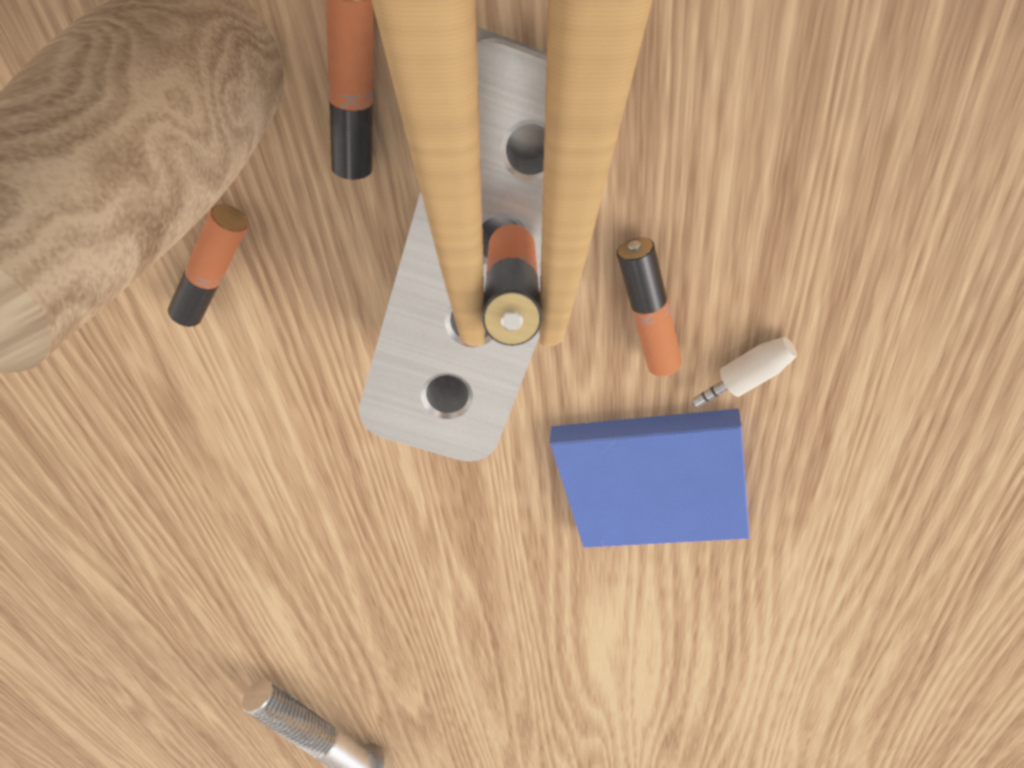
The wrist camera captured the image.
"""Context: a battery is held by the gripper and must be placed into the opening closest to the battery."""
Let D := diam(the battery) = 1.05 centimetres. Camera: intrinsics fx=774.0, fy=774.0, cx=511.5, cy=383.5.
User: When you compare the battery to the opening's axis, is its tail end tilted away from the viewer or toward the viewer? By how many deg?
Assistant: 0 degrees

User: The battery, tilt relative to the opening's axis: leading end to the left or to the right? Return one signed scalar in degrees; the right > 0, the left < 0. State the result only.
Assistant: 0

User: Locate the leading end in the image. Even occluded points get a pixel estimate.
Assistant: (512, 246)

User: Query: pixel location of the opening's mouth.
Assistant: (500, 240)

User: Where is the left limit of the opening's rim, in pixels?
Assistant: (476, 240)

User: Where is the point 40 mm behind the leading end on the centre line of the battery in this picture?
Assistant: (512, 310)

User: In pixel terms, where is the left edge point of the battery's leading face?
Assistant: (489, 246)

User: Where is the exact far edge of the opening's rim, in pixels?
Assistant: (499, 263)

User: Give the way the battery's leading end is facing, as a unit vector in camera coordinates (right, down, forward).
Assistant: [0.00, -0.45, 0.90]

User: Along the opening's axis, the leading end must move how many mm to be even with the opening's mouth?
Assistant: 5.0 mm

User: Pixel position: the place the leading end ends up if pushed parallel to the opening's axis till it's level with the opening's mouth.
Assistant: (512, 240)

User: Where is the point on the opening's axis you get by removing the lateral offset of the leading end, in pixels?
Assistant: (499, 247)
